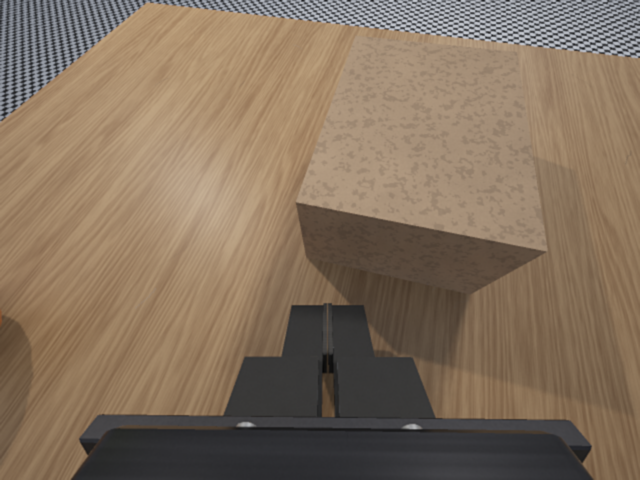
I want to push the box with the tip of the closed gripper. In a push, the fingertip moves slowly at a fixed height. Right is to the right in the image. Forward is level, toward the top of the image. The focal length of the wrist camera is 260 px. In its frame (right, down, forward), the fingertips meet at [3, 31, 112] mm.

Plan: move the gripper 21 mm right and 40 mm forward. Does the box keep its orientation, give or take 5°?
Yes.

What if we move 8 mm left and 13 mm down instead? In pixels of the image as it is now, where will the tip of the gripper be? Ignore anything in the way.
[311, 317]

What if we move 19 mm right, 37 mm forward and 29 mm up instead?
[373, 198]
